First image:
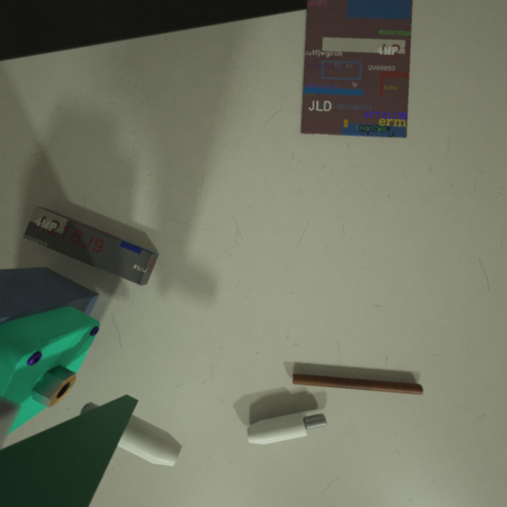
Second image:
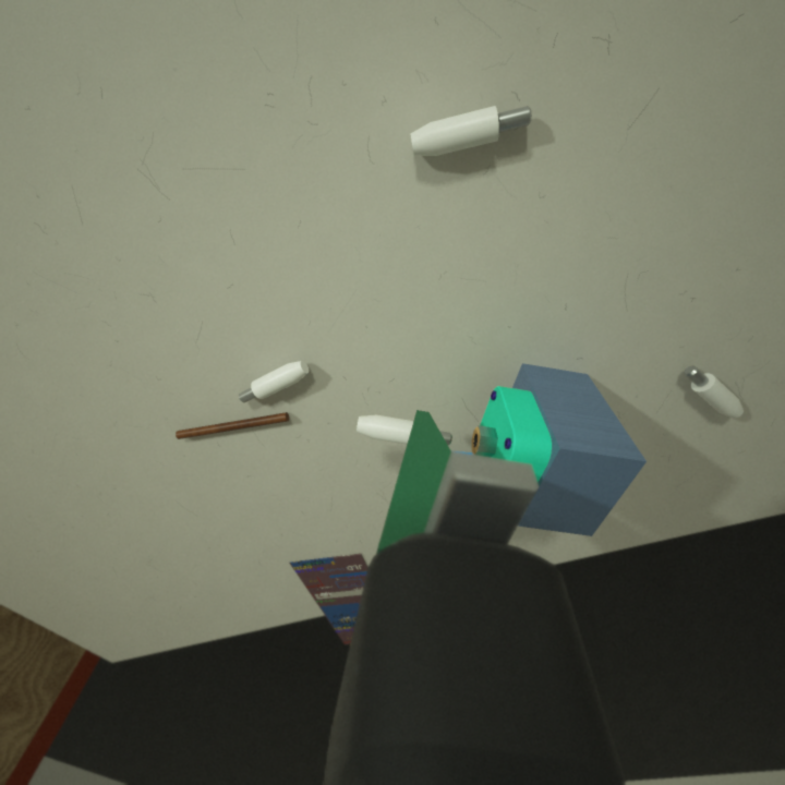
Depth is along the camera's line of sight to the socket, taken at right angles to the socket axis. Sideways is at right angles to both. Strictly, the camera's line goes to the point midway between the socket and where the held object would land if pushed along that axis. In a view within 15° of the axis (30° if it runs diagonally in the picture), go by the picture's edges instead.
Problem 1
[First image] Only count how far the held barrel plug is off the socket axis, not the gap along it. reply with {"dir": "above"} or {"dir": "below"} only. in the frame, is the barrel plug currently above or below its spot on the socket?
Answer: {"dir": "below"}
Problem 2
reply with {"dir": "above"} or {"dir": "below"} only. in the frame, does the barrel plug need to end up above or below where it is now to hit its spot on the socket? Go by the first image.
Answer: {"dir": "above"}
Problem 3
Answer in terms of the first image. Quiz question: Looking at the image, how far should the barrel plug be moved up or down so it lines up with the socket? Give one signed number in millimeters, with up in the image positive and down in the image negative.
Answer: +2.0 mm
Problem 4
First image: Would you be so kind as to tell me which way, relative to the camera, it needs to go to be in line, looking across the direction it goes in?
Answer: Away from the camera
